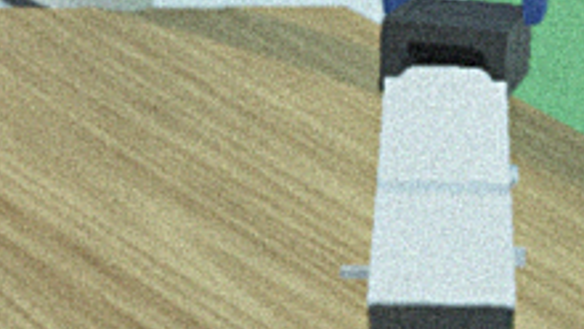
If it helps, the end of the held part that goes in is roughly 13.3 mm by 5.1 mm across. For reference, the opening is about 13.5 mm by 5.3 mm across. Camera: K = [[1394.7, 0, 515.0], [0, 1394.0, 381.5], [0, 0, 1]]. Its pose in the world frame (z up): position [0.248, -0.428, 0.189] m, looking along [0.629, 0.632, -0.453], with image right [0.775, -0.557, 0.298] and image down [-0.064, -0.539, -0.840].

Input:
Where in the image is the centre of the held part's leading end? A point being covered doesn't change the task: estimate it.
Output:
(445, 83)
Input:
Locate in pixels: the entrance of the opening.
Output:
(442, 62)
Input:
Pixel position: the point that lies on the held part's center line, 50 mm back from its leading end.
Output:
(441, 299)
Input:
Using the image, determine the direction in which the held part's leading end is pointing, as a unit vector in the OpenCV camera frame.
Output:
[-0.03, -0.66, 0.75]
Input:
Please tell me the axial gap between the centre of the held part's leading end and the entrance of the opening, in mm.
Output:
8 mm
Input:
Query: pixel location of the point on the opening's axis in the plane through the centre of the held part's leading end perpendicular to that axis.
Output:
(429, 73)
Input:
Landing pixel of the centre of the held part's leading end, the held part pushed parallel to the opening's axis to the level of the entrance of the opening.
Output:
(458, 71)
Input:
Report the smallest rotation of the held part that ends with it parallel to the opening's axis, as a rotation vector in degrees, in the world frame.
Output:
[-9, 9, -16]
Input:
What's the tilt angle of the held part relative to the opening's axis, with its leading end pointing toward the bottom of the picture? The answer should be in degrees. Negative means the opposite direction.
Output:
-17
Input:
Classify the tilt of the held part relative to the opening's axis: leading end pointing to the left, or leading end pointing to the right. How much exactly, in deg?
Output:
Left, 11°
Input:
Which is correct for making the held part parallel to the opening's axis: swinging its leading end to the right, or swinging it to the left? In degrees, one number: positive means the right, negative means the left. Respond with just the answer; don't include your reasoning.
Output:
11
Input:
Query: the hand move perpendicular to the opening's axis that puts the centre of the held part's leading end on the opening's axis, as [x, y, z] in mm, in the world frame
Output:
[-1.8, 1.9, 0.5]
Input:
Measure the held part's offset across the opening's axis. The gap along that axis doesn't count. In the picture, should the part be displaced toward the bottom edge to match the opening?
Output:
No
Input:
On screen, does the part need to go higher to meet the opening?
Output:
Yes
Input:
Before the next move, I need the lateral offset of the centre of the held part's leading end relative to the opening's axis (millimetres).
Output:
3 mm
